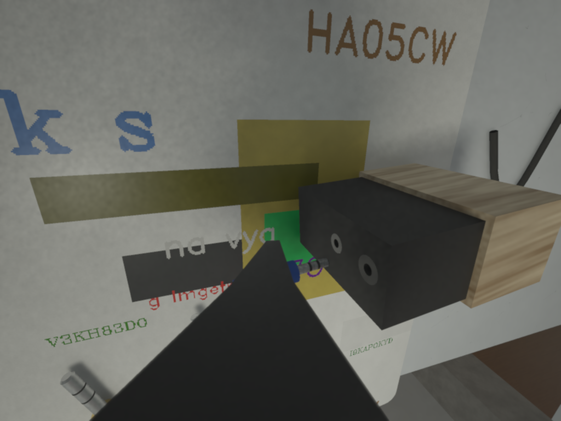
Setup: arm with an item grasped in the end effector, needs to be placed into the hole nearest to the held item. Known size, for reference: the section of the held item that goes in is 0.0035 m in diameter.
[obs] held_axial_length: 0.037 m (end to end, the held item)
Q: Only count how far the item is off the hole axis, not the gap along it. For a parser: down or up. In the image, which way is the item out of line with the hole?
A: down
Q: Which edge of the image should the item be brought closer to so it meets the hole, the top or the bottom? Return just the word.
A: top
